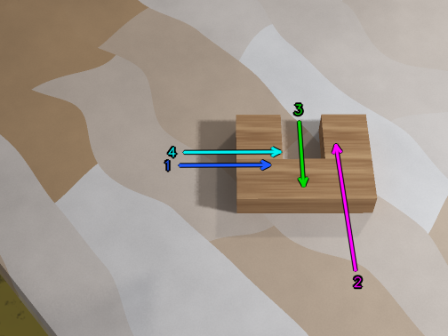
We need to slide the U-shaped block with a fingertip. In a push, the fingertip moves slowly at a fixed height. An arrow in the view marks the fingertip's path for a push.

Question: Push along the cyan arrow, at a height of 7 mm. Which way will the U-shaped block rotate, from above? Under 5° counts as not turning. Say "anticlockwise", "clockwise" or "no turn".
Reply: clockwise
